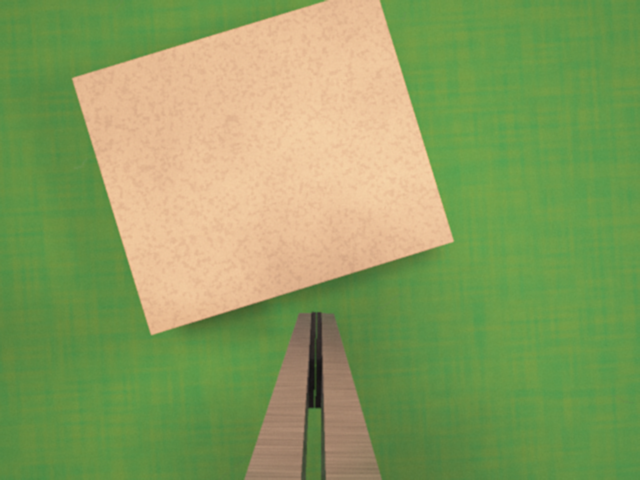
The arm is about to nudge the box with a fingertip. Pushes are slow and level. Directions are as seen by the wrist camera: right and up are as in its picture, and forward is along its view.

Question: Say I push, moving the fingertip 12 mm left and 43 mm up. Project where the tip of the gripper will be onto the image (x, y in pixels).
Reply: (284, 221)

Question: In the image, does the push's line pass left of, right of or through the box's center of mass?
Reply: Through it

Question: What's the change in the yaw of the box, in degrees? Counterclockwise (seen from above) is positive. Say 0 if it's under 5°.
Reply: 0

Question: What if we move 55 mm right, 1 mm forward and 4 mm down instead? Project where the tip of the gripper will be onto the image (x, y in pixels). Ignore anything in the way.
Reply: (455, 341)

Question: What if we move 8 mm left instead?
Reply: (294, 332)
